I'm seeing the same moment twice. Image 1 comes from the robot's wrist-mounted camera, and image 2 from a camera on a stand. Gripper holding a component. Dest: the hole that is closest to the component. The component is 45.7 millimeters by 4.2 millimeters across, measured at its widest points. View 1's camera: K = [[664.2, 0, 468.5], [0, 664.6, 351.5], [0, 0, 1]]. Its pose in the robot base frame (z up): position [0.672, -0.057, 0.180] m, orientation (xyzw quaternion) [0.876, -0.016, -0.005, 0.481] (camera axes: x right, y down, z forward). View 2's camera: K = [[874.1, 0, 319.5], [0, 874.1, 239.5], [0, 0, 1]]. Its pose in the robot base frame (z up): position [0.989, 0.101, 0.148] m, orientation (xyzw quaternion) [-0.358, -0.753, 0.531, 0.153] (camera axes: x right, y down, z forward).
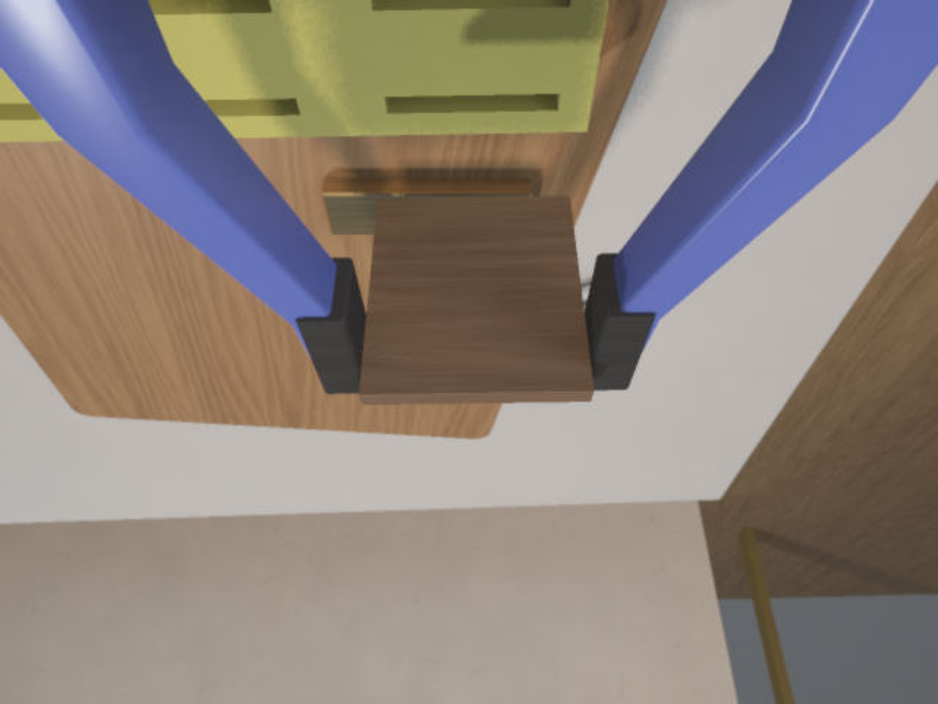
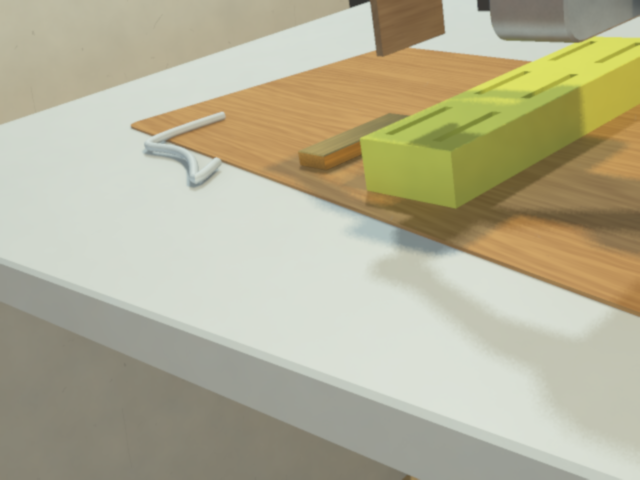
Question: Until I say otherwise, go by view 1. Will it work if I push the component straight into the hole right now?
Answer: Yes. It's lined up and straight, so push it straight in.
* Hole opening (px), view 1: [472, 103]
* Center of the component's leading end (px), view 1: [473, 203]
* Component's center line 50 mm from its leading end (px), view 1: [476, 384]
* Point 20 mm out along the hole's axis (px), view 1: [473, 154]
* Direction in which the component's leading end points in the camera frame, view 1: [-0.01, -0.84, 0.54]
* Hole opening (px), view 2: [419, 120]
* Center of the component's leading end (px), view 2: [412, 44]
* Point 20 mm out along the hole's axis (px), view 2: [415, 80]
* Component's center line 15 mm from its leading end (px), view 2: [408, 13]
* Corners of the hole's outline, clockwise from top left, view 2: [384, 134], [445, 106], [453, 107], [392, 135]
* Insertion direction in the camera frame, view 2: [0.15, 0.91, 0.39]
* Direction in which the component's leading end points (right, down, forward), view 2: [0.15, 0.91, 0.39]
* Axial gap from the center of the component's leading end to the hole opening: 37 mm
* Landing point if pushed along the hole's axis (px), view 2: [420, 120]
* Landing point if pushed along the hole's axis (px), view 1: [472, 103]
